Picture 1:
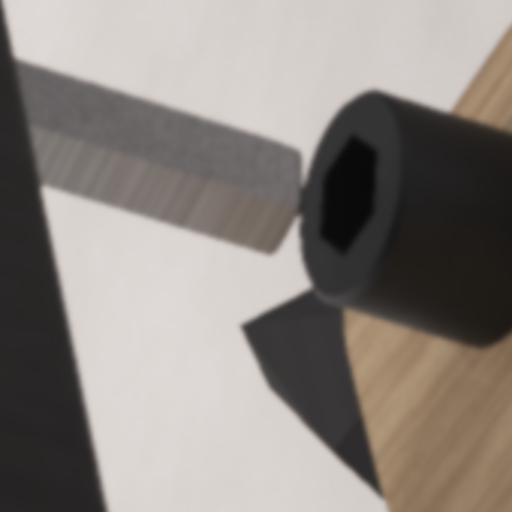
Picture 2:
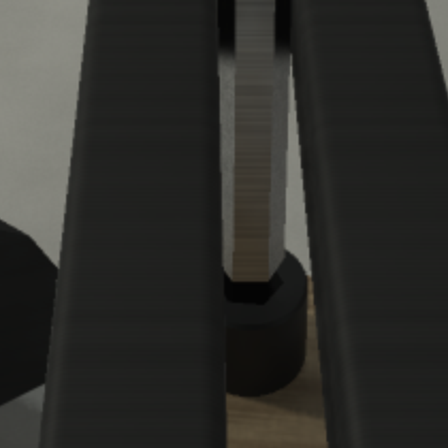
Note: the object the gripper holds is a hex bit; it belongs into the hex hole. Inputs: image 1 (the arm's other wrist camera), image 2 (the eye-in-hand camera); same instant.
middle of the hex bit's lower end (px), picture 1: x=279, y=199
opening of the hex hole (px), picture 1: x=348, y=193
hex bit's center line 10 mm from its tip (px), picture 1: x=128, y=151
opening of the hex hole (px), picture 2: x=248, y=279
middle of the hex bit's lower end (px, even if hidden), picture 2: x=249, y=261
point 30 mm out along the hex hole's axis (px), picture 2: x=252, y=56
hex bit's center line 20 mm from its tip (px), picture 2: x=252, y=110
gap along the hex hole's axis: 5.3 mm
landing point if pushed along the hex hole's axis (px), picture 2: x=248, y=298
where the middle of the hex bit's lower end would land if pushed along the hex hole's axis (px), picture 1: x=358, y=223
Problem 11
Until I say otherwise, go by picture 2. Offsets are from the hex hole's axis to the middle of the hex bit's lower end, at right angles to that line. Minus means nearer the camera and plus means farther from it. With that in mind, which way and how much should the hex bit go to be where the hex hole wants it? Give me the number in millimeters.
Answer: +2.7 mm
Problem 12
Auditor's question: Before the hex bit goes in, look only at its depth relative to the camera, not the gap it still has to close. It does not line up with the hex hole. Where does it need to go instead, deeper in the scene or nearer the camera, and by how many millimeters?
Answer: Deeper in the scene, 2.7 mm
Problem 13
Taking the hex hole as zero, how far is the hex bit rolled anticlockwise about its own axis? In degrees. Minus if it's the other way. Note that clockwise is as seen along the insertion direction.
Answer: 6
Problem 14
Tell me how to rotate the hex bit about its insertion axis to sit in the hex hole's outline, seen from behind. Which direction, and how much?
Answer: Clockwise, 6 degrees
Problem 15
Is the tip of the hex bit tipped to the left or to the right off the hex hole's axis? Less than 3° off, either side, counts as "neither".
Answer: neither
